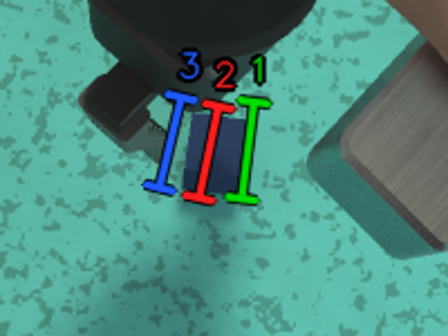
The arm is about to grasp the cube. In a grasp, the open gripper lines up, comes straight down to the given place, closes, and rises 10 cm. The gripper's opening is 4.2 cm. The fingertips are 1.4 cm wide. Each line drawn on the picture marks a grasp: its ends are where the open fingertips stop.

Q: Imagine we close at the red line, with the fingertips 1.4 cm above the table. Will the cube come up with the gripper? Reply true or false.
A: true
